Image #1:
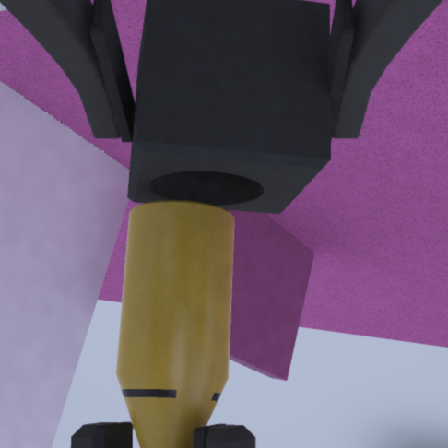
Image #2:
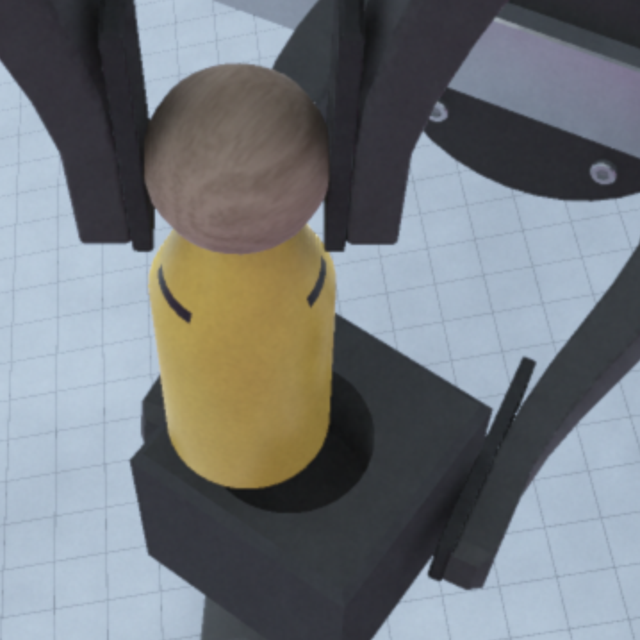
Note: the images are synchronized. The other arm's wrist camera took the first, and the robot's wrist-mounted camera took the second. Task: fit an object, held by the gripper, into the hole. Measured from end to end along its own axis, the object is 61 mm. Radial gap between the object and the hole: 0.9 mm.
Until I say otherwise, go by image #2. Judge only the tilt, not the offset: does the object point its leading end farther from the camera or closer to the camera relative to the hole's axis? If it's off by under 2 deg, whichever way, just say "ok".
ok

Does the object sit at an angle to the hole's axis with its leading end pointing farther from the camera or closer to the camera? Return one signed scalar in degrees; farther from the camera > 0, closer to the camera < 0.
-1

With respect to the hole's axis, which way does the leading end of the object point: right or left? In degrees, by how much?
0 deg

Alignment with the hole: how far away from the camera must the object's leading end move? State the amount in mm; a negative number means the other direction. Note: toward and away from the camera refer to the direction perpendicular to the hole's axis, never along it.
-0.1

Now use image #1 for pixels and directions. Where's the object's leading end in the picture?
[182, 214]

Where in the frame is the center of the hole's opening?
[206, 189]

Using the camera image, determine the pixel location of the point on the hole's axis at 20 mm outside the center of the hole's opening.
[202, 291]

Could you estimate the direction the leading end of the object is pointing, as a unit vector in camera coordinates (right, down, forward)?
[0.03, -0.95, 0.31]

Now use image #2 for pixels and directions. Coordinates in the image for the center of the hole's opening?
[288, 434]

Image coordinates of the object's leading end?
[248, 416]

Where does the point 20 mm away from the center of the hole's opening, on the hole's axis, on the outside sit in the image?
[289, 355]

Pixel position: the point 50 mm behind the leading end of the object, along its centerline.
[237, 171]

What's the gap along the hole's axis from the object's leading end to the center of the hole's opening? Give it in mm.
4.7 mm

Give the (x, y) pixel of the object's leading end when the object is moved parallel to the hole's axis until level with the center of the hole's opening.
[248, 434]

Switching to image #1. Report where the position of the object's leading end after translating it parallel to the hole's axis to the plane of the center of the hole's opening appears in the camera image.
[183, 192]

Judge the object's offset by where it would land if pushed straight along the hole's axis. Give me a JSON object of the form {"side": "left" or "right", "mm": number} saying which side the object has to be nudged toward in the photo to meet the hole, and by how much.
{"side": "right", "mm": 4.5}
